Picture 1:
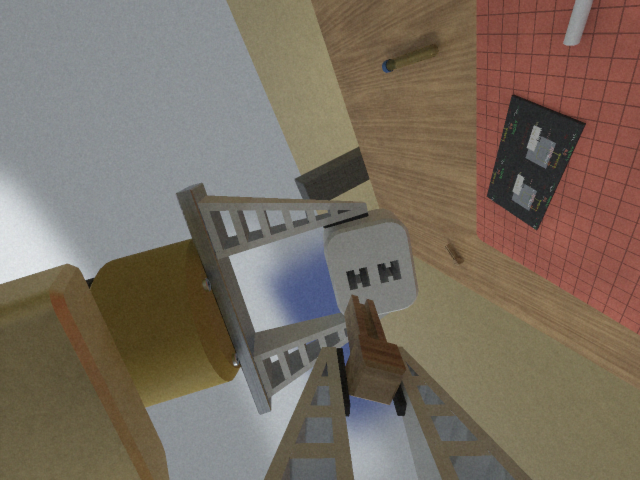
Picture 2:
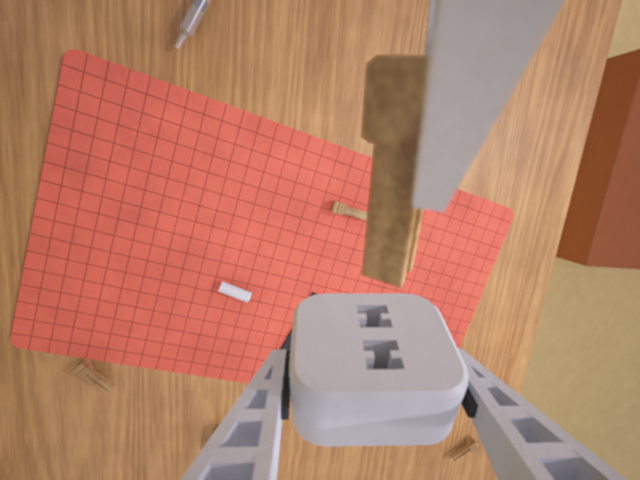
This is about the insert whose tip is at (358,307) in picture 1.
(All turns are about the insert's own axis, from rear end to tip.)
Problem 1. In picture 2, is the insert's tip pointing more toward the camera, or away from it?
Away
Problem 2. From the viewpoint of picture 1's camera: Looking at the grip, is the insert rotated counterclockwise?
No
